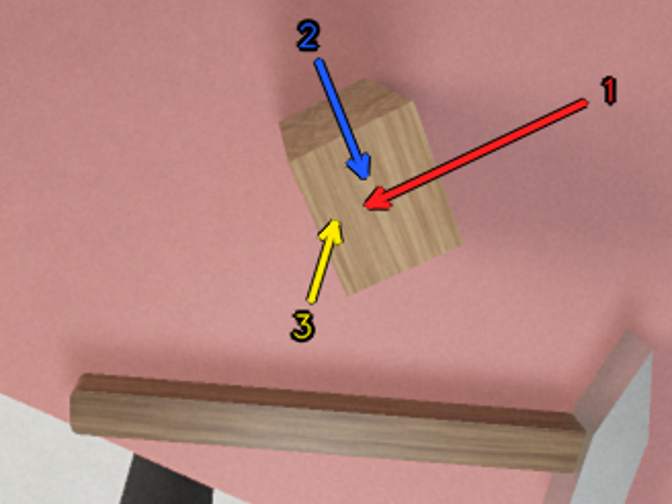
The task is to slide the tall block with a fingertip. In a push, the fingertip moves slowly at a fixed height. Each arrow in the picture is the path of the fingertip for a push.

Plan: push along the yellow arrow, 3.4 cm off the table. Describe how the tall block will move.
It slides along with almost no turn.
